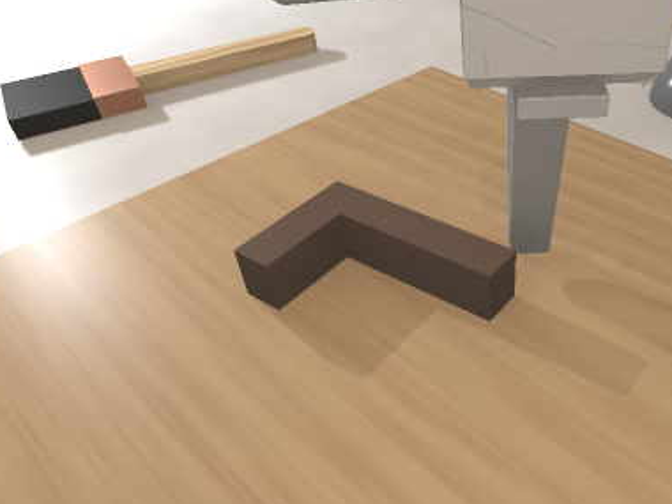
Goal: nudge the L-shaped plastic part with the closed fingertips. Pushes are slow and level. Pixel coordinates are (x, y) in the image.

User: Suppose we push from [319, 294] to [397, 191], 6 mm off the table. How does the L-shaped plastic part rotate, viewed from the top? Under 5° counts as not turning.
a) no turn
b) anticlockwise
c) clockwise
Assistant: c
